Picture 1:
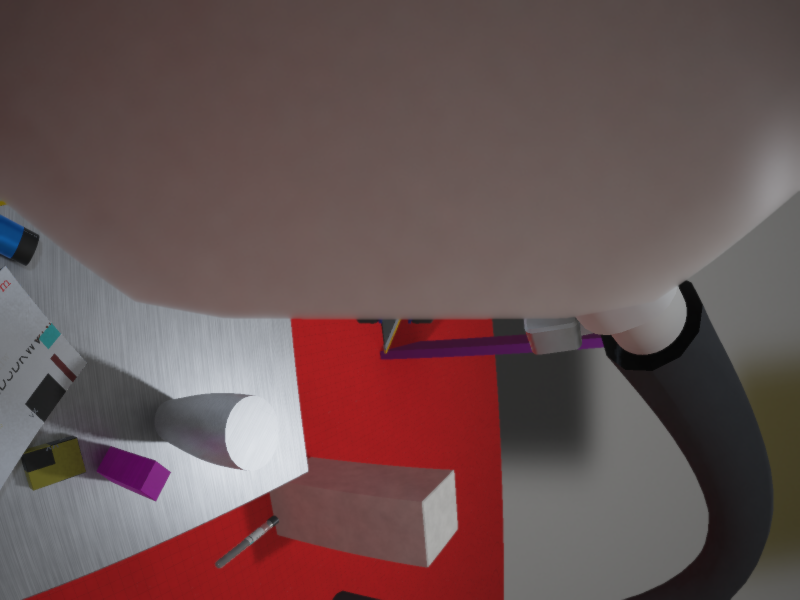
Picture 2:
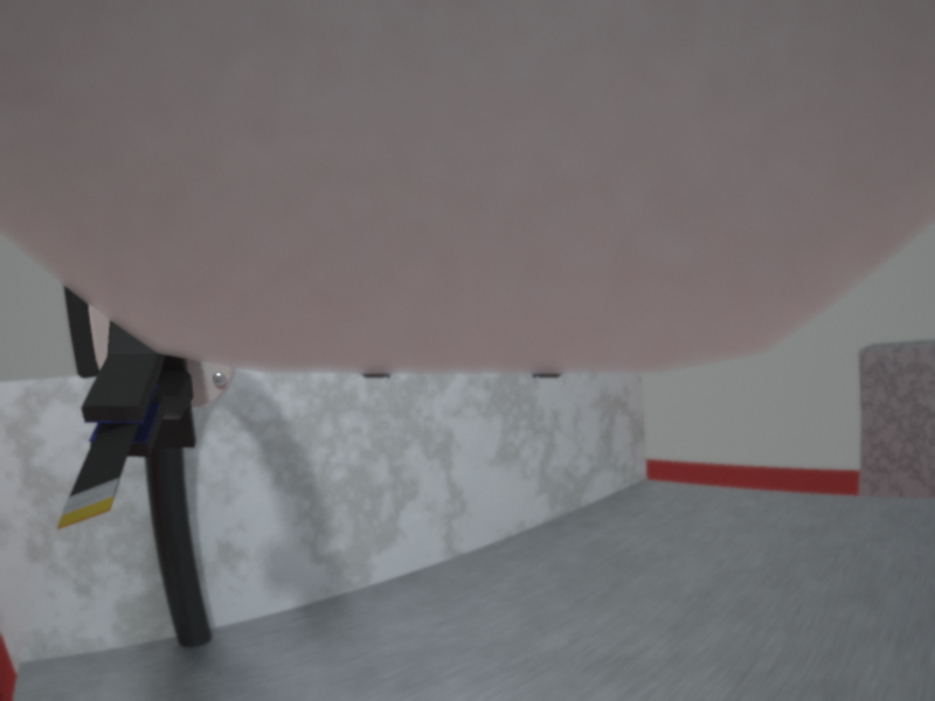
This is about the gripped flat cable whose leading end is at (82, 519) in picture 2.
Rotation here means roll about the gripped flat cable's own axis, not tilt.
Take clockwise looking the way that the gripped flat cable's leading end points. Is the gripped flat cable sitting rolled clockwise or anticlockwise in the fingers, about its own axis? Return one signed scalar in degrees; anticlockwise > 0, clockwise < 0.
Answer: -22
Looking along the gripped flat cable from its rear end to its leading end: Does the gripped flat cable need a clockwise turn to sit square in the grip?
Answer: No
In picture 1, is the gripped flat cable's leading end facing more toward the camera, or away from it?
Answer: Away
